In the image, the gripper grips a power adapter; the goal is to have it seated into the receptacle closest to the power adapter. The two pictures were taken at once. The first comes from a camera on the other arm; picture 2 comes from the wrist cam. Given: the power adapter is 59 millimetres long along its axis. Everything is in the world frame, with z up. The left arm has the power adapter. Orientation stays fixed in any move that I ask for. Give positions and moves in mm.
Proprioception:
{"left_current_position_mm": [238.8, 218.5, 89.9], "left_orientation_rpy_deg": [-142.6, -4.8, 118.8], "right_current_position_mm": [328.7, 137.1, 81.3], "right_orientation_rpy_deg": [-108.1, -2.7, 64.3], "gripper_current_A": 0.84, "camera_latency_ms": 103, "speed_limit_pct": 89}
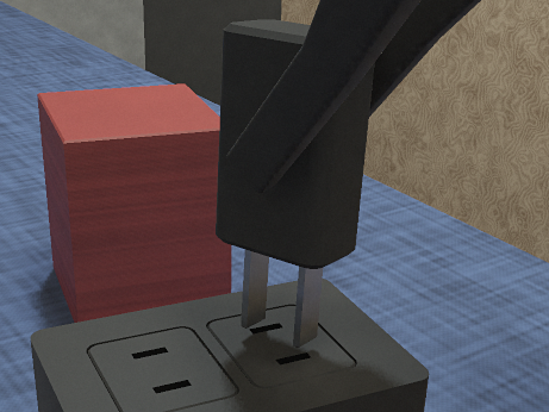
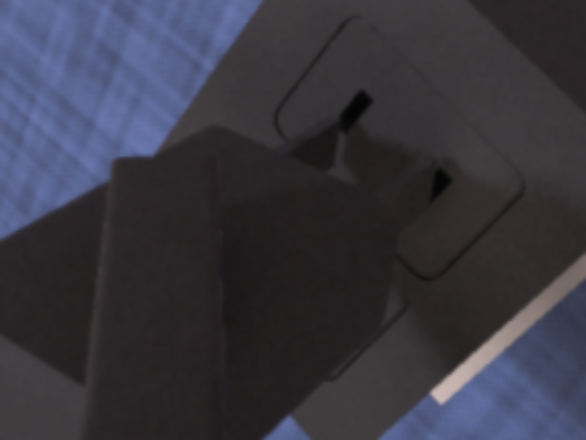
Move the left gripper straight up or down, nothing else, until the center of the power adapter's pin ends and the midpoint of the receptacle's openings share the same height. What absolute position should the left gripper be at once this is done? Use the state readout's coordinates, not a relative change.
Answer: [238.8, 218.5, 87.6]
